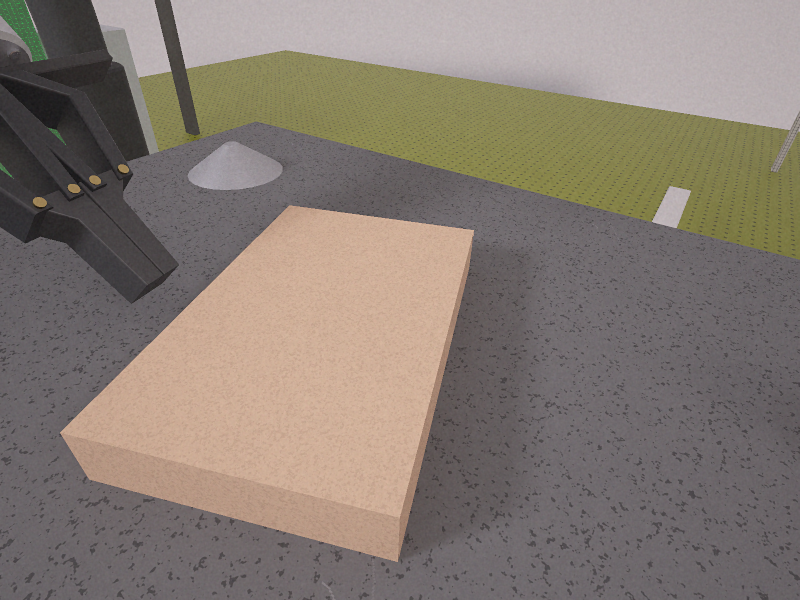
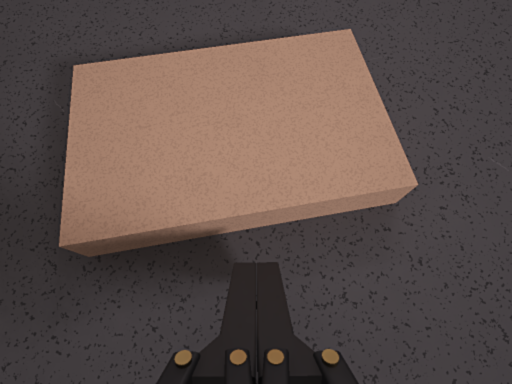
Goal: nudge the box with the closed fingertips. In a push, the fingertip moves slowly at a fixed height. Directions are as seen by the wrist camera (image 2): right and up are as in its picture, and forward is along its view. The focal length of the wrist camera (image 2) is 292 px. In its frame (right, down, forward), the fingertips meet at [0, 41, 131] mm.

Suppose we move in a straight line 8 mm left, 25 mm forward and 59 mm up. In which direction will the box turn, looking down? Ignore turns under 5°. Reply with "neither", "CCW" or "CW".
neither
